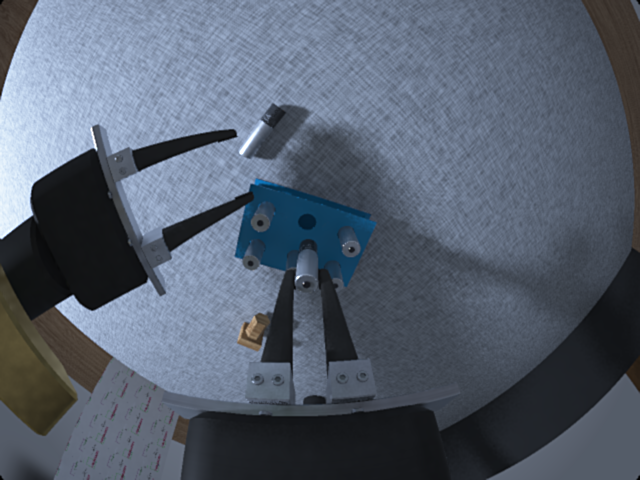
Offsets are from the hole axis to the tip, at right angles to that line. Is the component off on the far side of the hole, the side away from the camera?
Yes
